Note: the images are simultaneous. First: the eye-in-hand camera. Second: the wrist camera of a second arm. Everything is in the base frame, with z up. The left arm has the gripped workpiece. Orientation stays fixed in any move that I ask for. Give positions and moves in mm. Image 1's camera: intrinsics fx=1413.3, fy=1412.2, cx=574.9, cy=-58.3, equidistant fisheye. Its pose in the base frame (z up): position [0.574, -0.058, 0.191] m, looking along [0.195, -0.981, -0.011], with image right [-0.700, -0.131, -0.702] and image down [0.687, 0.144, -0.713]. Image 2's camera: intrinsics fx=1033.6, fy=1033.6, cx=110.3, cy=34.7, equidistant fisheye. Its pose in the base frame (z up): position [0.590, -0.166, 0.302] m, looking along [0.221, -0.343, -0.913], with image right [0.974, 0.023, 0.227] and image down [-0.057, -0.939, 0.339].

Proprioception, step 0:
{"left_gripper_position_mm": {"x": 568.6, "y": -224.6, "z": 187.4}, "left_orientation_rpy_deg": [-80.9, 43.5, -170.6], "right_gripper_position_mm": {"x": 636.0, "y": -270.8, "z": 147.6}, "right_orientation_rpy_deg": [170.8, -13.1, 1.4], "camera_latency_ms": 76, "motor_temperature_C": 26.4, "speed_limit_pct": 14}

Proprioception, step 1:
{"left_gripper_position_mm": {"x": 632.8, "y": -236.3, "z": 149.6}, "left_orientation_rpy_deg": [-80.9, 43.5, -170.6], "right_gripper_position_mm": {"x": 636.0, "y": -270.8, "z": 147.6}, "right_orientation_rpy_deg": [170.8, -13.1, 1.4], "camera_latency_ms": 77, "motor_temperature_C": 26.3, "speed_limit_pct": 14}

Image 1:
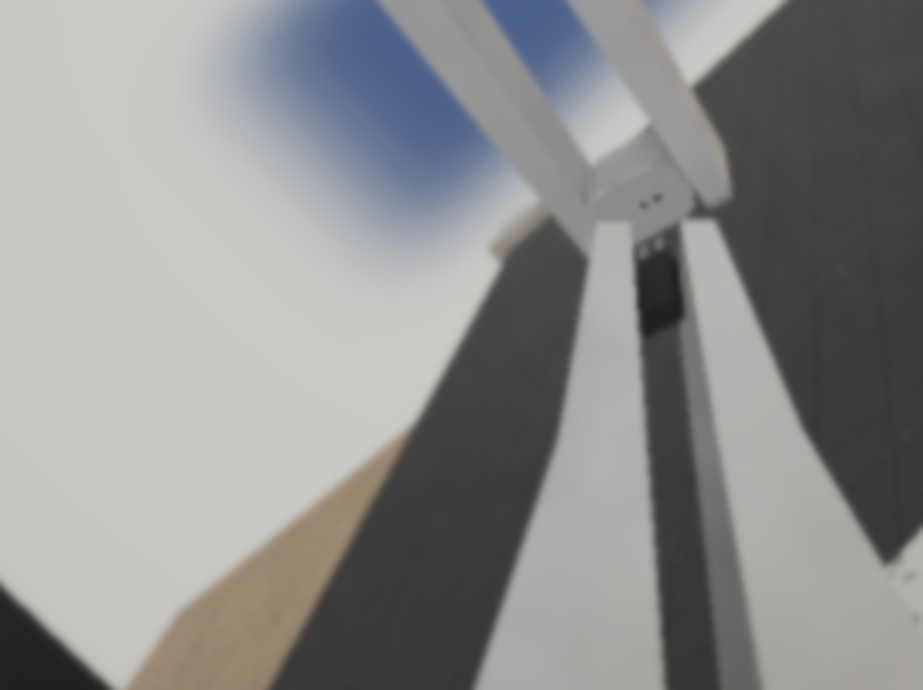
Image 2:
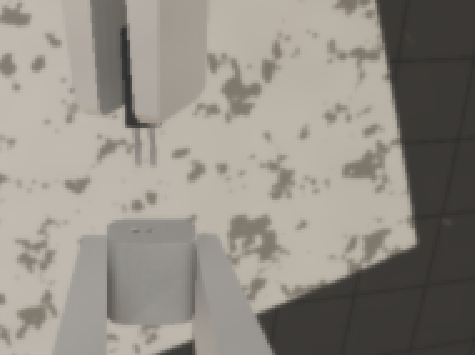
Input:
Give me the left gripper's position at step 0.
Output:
{"x": 568.6, "y": -224.6, "z": 187.4}
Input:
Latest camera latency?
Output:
77 ms
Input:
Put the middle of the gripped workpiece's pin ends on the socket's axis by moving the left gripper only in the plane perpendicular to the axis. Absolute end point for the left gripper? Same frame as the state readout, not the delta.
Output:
{"x": 632.0, "y": -236.2, "z": 150.8}
